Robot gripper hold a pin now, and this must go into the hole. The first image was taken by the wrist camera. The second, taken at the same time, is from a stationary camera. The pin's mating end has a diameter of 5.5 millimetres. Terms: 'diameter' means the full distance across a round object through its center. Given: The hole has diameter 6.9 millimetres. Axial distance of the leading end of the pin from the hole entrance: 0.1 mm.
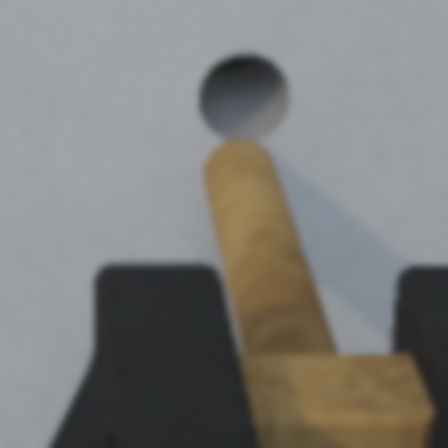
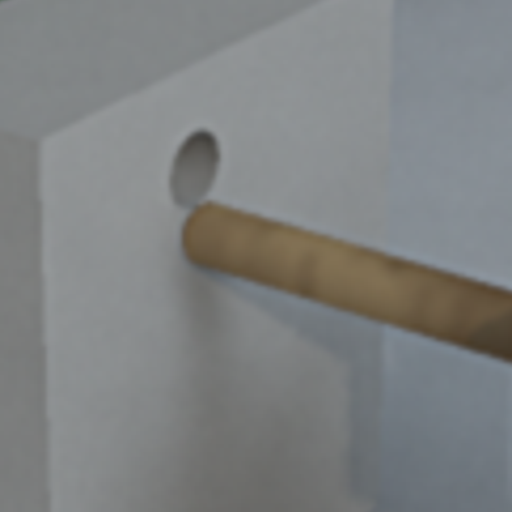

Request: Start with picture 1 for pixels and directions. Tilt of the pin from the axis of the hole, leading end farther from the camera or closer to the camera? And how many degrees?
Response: 0 degrees
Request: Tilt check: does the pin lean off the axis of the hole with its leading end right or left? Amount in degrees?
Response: 0 degrees
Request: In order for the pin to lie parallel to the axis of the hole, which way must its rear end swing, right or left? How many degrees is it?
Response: 0 degrees
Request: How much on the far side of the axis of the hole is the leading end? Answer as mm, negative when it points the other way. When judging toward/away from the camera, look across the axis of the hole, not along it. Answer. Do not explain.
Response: 5
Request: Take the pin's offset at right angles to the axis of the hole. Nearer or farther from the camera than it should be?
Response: farther
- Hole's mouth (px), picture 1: (244, 98)
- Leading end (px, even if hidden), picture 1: (238, 171)
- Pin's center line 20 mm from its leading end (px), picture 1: (267, 270)
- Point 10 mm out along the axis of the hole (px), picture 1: (257, 141)
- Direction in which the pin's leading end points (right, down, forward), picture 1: [0.01, -0.39, 0.92]
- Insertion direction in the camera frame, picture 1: [0.01, -0.39, 0.92]
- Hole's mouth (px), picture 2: (194, 169)
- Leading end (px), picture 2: (195, 230)
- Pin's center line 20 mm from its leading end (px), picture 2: (396, 291)
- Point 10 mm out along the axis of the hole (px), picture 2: (292, 197)
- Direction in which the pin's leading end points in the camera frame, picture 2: [-0.68, -0.25, 0.68]
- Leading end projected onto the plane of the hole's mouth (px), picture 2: (194, 230)
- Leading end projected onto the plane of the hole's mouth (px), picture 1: (238, 170)
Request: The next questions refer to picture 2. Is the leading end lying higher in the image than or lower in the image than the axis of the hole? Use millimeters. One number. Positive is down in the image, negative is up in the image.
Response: 5
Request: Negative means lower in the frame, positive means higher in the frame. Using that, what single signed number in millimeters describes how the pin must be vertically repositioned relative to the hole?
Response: +5 mm
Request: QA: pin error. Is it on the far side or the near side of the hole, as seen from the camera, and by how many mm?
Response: Far side, 3 mm
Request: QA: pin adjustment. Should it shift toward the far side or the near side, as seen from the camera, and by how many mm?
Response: Near side, 3 mm
